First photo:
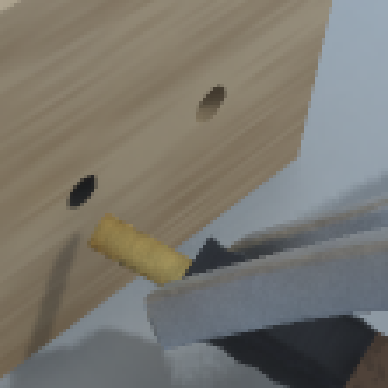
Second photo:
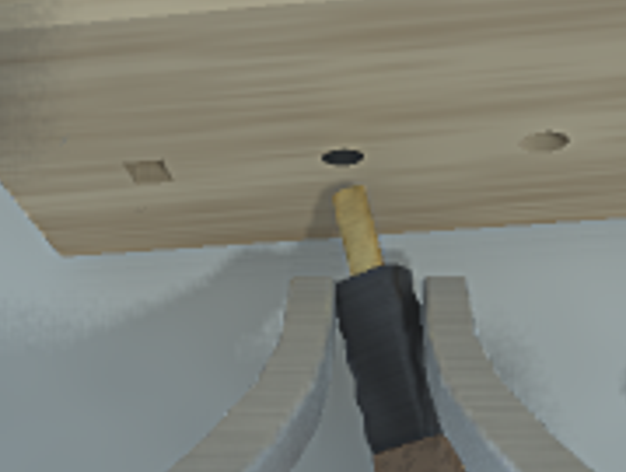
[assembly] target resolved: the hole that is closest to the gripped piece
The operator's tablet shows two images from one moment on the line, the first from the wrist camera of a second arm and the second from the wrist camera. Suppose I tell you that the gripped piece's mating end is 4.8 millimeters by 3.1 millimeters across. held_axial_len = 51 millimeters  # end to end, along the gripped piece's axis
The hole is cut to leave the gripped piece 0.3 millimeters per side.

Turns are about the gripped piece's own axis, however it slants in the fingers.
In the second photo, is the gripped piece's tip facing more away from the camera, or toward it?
Away
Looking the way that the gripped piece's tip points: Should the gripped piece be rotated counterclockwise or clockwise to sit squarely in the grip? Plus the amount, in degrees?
Clockwise, 26 degrees
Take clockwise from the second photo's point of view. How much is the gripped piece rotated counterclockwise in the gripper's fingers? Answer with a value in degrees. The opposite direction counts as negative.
26
